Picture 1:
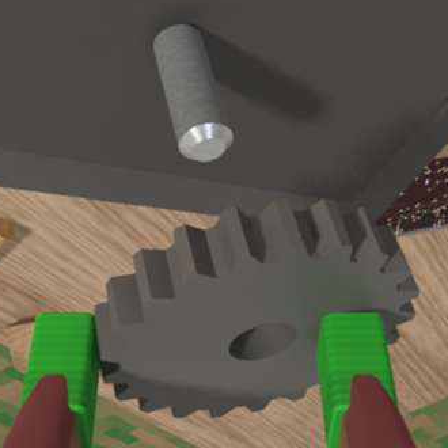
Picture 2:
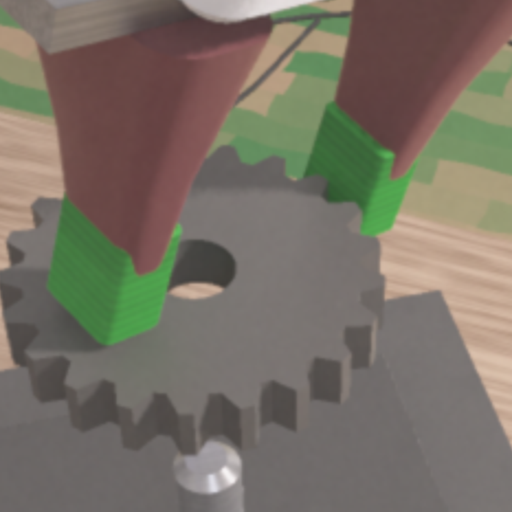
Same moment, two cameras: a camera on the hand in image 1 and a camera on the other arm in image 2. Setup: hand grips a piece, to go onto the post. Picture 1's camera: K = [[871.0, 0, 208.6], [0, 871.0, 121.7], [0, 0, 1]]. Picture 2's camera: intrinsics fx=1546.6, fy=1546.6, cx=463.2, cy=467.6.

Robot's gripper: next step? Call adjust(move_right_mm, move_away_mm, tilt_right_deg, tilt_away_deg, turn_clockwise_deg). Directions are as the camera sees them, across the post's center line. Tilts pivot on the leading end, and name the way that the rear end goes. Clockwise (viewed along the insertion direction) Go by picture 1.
adjust(0.1, 0.3, 0, 0, 0)
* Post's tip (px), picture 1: (208, 149)
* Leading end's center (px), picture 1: (250, 296)
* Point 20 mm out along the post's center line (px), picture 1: (232, 234)
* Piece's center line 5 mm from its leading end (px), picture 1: (257, 323)
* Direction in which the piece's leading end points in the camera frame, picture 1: [-0.22, -0.72, 0.66]
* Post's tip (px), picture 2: (206, 458)
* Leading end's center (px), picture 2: (197, 312)
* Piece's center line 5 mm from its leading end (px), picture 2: (195, 286)
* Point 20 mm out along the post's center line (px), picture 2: (199, 373)
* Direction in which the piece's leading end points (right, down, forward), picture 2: [-0.08, 0.62, 0.78]
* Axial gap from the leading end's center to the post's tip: 33.0 mm
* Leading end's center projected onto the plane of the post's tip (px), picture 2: (208, 459)
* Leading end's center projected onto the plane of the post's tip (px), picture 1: (207, 148)
